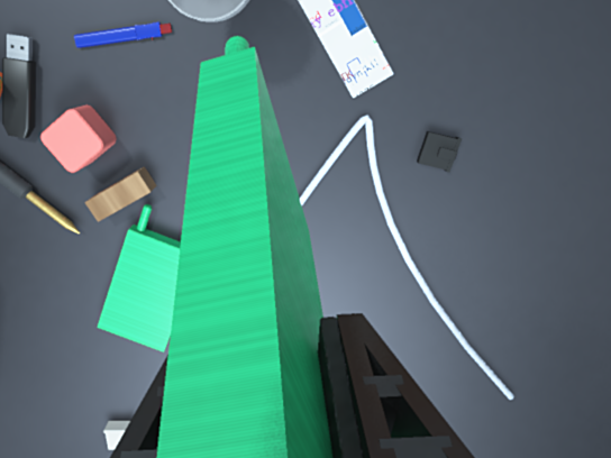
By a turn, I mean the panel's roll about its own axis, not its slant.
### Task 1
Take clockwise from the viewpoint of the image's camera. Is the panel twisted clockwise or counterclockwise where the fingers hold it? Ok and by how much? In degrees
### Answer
Counterclockwise, 13.5°

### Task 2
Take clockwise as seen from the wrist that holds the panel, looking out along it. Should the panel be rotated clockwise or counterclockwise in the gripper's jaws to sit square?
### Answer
Clockwise

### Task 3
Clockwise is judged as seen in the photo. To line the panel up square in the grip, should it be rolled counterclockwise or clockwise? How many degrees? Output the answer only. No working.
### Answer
Clockwise, 13.5°

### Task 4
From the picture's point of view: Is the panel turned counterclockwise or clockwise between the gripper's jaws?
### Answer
Counterclockwise
